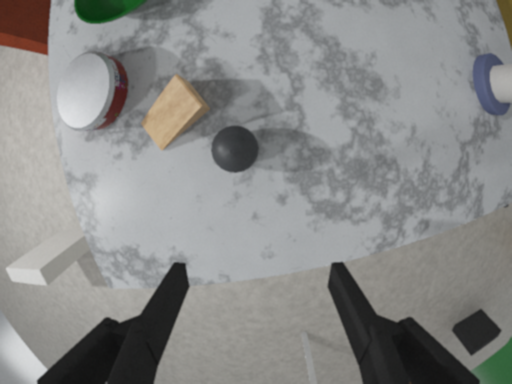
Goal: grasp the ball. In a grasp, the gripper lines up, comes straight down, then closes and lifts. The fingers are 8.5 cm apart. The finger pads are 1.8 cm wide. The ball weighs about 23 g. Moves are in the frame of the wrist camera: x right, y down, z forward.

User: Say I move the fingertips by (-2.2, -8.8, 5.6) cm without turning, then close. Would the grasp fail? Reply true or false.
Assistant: true

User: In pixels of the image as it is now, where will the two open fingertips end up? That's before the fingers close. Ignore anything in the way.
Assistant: (181, 146) and (283, 144)
